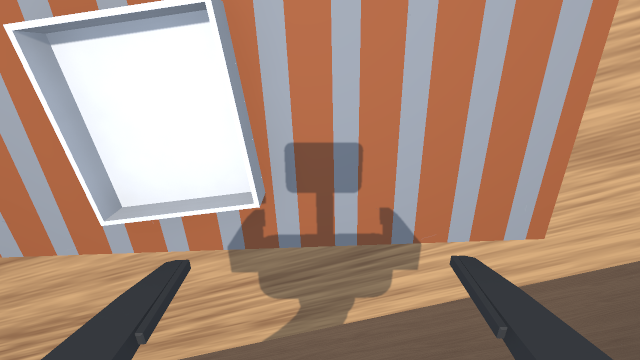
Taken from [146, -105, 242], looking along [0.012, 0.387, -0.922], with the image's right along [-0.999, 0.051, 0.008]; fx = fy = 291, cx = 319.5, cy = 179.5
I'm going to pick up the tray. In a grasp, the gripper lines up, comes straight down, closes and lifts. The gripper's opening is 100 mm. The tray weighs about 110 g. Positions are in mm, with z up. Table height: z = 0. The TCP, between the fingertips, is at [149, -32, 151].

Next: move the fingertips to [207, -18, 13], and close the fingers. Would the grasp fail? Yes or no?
No

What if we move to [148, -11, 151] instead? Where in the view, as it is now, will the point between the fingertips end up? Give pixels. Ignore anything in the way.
[326, 302]

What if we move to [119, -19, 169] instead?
[409, 321]

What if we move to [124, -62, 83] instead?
[360, 137]

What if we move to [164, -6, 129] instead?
[292, 277]
